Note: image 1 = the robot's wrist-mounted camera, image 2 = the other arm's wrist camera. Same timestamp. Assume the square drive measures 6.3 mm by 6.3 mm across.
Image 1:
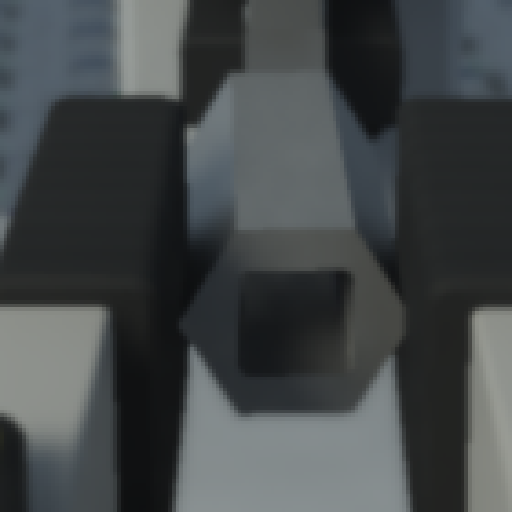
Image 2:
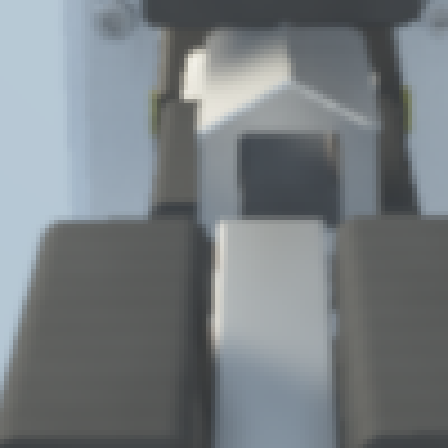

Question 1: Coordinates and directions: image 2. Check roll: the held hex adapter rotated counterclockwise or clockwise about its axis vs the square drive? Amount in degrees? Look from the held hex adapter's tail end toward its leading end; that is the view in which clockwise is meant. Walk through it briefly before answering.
Across its leading end, its midline runs from (198, 182) to (381, 180)
Matched to the square drive, that would run from (198, 182) to (381, 180)
So it's rolled about 0°
Final answer: 0°

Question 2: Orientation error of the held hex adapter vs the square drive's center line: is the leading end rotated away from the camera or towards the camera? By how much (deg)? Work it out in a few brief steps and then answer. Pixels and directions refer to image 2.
Leading end at (290, 181)
20 mm back along its center line: (286, 97)
If it were straight, that would be at (286, 85)
The difference has a component of 11.7 px away from the camera
At about 12.81 px/mm, that's 11.7 / 12.81 = 0.9 mm
Its tail end leans asin(0.9 / 20) = 3° that way, so its leading end points towards the camera
Final answer: towards, 3°
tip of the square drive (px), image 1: (285, 66)
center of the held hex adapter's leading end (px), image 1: (278, 148)
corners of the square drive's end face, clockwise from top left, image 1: (245, 28), (325, 28), (325, 103), (246, 103)
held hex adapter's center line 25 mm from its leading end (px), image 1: (295, 320)
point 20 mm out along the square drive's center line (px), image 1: (284, 170)
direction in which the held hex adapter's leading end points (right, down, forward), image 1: [-0.03, -0.22, 0.98]
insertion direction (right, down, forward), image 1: [0.02, -0.22, 0.98]
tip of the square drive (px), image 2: (272, 270)
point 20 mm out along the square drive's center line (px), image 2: (270, 154)
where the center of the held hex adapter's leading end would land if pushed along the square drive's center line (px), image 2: (293, 262)
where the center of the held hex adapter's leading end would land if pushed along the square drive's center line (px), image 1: (279, 80)

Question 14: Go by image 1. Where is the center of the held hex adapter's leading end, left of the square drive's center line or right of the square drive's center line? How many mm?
left, 0.4 mm
